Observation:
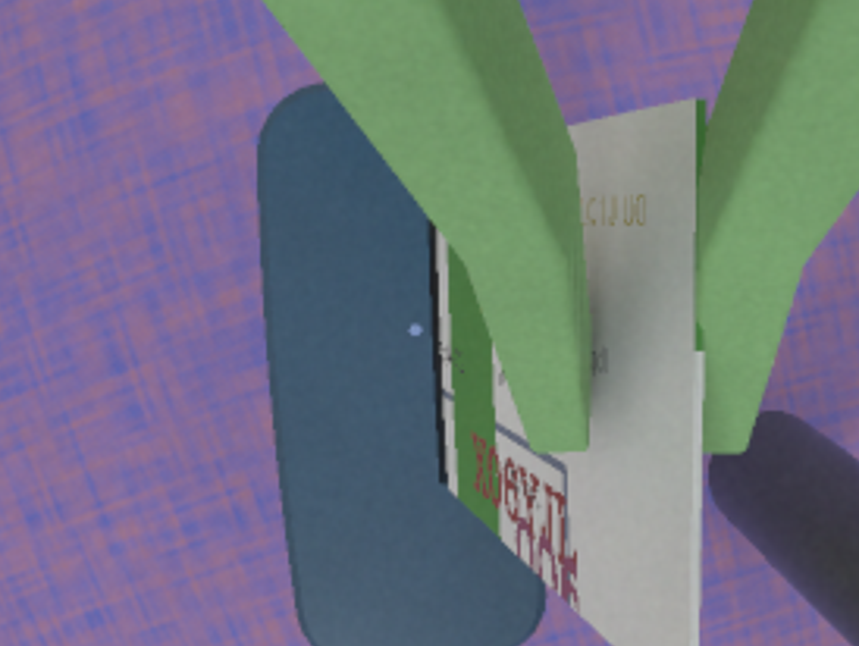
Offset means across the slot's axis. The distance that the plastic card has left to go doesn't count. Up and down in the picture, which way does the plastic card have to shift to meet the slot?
Down
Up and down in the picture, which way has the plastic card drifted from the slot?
Up
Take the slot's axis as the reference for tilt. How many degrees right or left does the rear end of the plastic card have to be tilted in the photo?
14.3° left.
